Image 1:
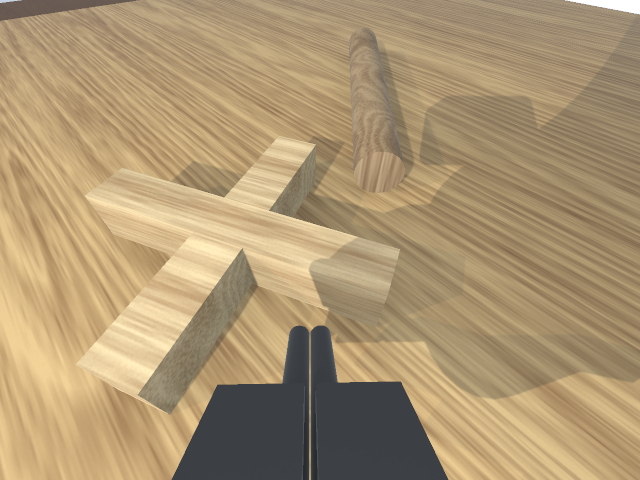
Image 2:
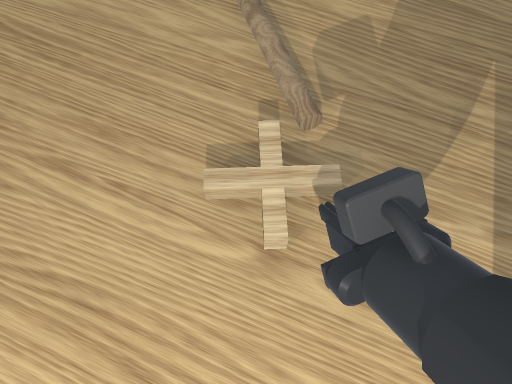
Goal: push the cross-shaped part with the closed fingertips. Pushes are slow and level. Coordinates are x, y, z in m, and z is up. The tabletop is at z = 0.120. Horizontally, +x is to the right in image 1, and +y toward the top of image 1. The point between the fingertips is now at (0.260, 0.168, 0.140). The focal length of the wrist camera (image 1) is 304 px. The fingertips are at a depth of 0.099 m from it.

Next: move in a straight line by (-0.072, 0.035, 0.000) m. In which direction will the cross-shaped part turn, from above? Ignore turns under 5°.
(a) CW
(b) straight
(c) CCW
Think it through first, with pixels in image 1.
The push goes from (309, 351) to (129, 261).
In image 1, it goes mostly left.
The center of mass is at (238, 240). Projected to the push's height, it's at (235, 229).
The push's line passes below the center of mass.
Pushing left, below the center of mass, turns it clockwise.
Answer: a

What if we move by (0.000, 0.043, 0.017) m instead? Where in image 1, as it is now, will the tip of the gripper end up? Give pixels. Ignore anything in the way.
(312, 219)
